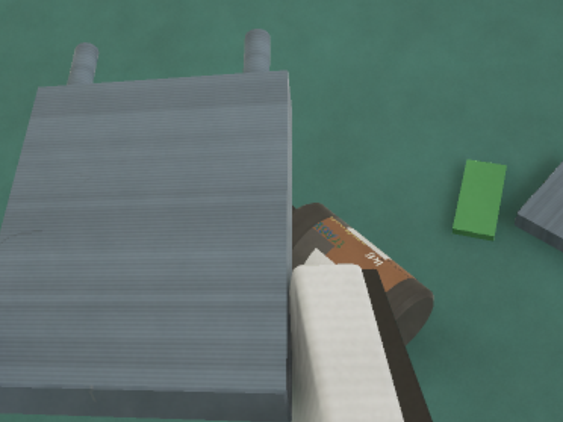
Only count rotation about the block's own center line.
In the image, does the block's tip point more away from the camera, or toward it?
away
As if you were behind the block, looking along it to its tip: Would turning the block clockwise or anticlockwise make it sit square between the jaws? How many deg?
11° clockwise
